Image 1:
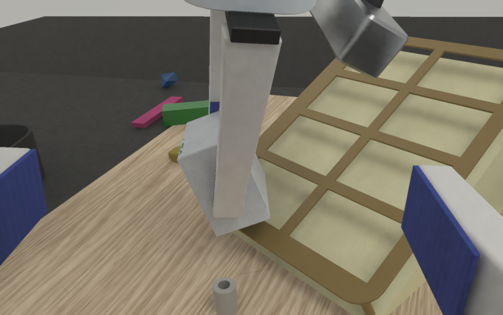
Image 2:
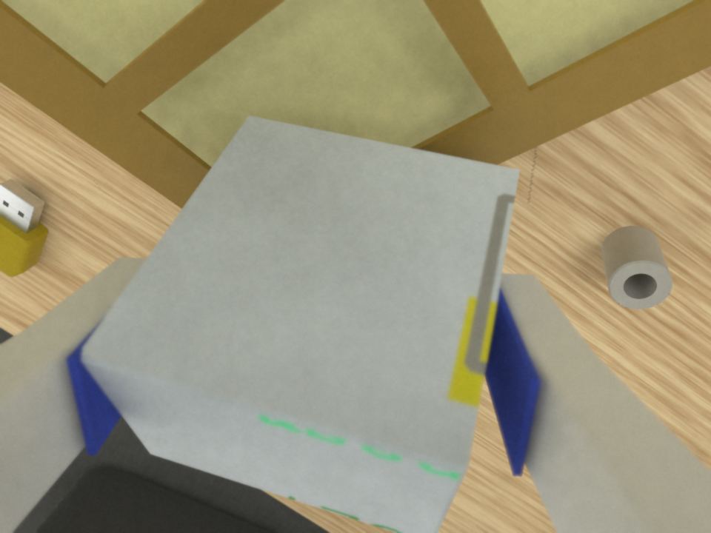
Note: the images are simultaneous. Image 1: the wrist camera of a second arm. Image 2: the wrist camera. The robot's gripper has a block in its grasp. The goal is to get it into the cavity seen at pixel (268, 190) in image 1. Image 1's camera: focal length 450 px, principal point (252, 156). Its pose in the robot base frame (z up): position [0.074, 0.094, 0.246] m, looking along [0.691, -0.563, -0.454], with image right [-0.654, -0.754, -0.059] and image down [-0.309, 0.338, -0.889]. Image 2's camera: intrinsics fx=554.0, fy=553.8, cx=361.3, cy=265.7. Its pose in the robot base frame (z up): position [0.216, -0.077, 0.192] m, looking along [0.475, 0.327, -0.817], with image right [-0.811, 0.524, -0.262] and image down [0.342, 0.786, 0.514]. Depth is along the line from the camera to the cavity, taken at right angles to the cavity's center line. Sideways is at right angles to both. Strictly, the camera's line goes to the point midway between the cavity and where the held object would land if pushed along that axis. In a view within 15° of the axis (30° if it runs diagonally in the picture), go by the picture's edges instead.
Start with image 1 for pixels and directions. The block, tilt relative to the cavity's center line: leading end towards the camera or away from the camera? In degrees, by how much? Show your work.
Leading end at (242, 204)
50 mm back along its center line: (210, 136)
If it were straight, that would be at (207, 150)
The difference has a component of 13.4 px away from the camera
At about 1.06 px/mm, that's 13.4 / 1.06 = 12.6 mm
Its rear end leans asin(12.6 / 50) = 15° that way, so its leading end points towards the camera
Answer: 15 degrees towards
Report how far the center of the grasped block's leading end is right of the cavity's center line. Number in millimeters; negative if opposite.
-18.6
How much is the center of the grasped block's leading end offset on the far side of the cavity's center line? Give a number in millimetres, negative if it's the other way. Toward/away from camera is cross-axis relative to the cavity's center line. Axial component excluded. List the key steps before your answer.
Image 1: leading end at (242, 204), cavity at (268, 190)
Image 2: leading end at (376, 205), cavity at (313, 112)
Let g be the gap along the axis, d the offset away from image 1's camera, and s the offset to the right in image 1
s ≈ -18.6 mm
In image 1 it looks 0.2 mm out along the axis: 0.7 g + 0.71 d + 0.03 s = 0.2
In image 2 it looks 14.3 mm across the axis (right is positive): -0.92 d - 0.39 s = 14.3
Solving: g = 8.9 mm, d = -7.7 mm
Answer: -7.7
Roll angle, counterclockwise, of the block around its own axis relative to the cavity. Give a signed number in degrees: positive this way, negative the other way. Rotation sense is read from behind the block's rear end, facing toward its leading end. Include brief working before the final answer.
Across its leading end, its midline runs from (219, 212) to (266, 196)
Matched to the cavity, that would run from (223, 219) to (261, 190)
So it's rolled about 36° clockwise
Answer: -36
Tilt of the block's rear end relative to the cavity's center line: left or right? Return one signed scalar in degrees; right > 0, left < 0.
7
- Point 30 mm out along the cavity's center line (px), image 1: (250, 159)
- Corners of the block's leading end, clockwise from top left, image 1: (220, 192), (264, 177), (269, 219), (218, 236)
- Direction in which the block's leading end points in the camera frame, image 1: [0.36, 0.83, 0.43]
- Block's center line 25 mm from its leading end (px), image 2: (337, 301)
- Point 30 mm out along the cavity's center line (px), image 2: (301, 234)
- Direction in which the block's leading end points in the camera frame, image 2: [0.28, -0.74, 0.61]
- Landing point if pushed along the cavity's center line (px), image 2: (375, 174)
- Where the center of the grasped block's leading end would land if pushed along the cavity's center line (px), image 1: (248, 212)
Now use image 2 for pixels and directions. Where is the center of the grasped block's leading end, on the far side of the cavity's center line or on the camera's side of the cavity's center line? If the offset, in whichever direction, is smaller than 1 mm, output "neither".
Far side
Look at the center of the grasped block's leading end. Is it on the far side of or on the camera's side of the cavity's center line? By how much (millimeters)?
15.4 mm to the far side
